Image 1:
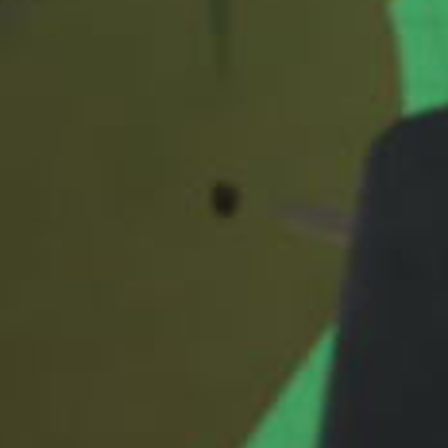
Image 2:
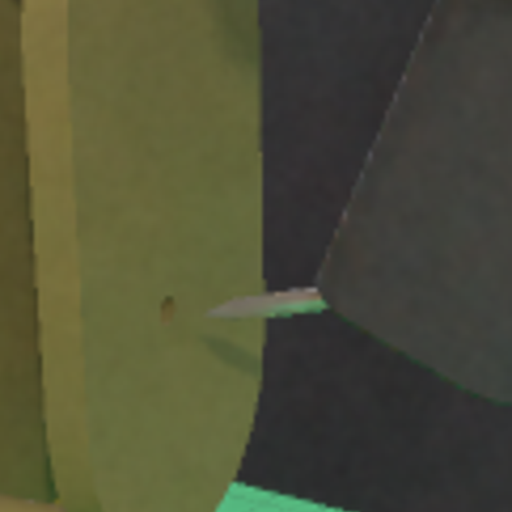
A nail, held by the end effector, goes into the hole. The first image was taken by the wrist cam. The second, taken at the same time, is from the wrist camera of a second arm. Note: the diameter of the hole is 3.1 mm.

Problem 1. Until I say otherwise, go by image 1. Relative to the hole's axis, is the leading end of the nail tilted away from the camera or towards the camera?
away
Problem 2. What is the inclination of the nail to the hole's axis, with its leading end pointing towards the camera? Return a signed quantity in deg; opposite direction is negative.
-11
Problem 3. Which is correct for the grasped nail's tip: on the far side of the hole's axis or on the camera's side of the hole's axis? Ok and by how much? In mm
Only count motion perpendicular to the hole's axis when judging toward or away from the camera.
0 mm
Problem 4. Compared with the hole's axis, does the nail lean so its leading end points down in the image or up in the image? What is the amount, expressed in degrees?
9° up
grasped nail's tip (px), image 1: [272, 205]
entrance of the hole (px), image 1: [225, 197]
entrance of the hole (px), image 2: [167, 311]
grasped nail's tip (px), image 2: [206, 314]
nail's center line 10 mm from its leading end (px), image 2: [293, 302]
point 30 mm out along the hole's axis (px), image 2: [445, 349]
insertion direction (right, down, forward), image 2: [-0.87, -0.15, 0.47]
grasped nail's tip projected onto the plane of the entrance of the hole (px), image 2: [166, 308]
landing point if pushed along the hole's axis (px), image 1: [224, 203]
